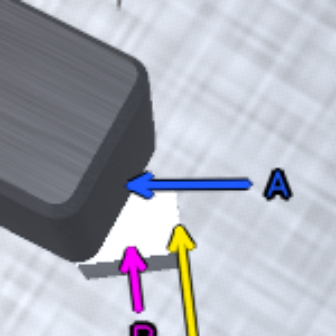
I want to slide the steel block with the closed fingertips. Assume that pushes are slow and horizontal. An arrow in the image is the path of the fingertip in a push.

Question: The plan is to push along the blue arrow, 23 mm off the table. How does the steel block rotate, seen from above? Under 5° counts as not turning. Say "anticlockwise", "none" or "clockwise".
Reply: anticlockwise
